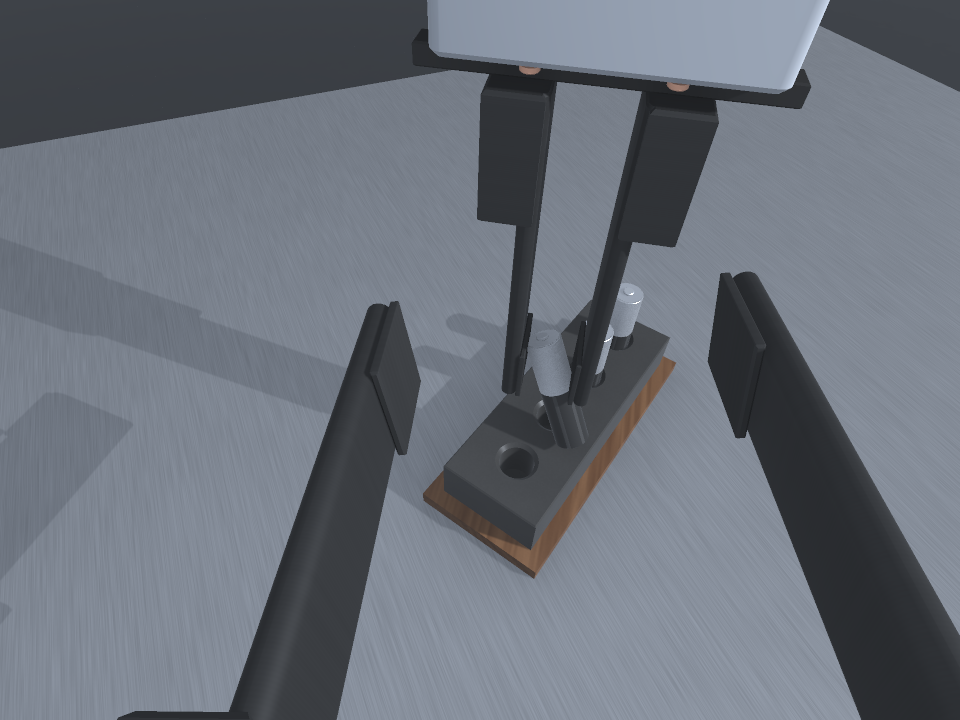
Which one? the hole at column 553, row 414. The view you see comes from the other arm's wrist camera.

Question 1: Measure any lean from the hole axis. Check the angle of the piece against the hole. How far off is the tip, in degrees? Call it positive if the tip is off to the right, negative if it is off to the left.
+24°
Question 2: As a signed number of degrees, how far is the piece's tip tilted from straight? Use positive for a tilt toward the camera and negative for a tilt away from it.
+15°
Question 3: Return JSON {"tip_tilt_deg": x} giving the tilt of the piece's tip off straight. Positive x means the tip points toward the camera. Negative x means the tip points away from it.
{"tip_tilt_deg": 15}
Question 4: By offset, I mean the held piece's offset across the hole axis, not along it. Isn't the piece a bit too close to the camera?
Yes
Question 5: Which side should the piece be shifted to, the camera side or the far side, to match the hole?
The far side, 13.5 mm.
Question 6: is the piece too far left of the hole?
no
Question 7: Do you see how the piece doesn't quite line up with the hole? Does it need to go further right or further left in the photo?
It needs to go further left.
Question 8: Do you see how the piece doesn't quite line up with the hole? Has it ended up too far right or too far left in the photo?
It's ended up too far right.
